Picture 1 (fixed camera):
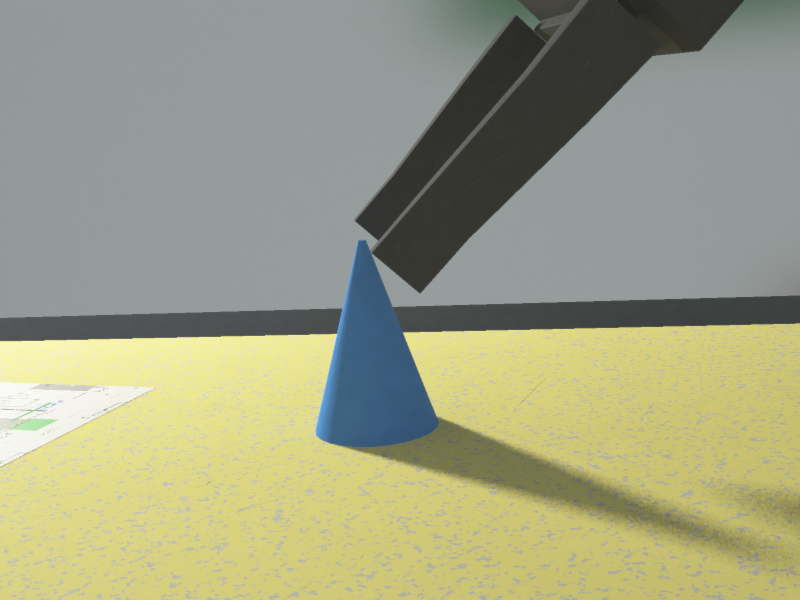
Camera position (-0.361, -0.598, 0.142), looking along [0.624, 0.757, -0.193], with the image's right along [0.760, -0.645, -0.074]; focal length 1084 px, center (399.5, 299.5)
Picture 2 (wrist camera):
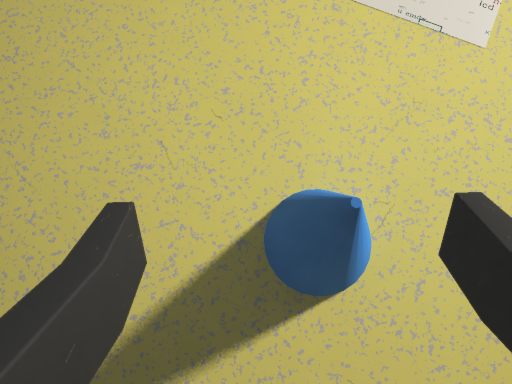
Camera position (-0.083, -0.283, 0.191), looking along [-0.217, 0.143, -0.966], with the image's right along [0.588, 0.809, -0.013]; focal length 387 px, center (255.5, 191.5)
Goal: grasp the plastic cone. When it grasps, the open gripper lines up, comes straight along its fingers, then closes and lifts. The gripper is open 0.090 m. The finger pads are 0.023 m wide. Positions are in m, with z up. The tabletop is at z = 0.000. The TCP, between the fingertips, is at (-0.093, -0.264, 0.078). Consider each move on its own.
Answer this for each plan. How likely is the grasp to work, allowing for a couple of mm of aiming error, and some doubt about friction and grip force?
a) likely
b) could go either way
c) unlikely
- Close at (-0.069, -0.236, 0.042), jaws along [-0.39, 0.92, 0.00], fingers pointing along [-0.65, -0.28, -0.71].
c
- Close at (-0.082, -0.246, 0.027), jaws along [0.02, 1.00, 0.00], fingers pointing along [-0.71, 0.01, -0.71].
a
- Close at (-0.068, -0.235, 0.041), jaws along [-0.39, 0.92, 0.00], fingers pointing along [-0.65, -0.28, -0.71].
c
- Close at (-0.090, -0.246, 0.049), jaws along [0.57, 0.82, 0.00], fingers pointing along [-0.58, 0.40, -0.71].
a
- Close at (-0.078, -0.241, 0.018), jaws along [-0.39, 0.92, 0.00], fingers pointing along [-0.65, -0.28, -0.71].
b
